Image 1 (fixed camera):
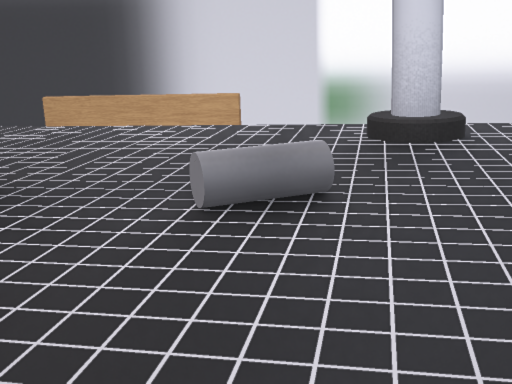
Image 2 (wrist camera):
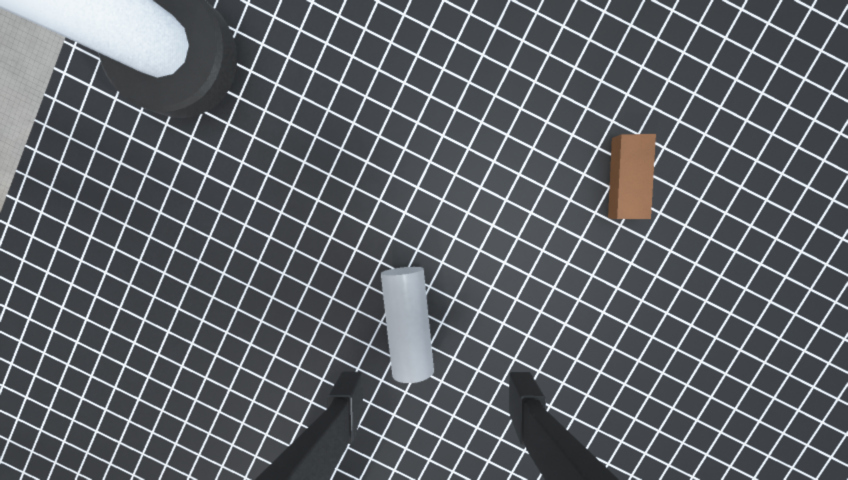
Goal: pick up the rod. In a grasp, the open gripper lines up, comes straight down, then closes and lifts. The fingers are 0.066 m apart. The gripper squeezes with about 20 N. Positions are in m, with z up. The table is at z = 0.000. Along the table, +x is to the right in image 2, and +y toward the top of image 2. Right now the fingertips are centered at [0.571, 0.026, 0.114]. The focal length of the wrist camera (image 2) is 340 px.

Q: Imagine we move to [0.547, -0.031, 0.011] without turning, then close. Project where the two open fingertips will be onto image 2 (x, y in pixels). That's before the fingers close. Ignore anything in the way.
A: [361, 392] and [446, 392]

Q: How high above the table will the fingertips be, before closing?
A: 0.011 m

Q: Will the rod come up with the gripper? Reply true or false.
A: false

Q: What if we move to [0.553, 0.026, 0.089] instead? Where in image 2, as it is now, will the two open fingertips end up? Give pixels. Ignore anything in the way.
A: [339, 366] and [464, 367]

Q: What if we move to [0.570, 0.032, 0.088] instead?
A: [370, 355] and [495, 355]

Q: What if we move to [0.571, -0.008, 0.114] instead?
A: [364, 462] and [507, 463]

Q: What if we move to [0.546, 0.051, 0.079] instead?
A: [331, 314] and [450, 314]

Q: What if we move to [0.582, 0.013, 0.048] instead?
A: [401, 358] and [503, 358]

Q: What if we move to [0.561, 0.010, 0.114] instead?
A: [343, 425] and [487, 426]

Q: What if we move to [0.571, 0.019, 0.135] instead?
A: [351, 438] and [520, 439]
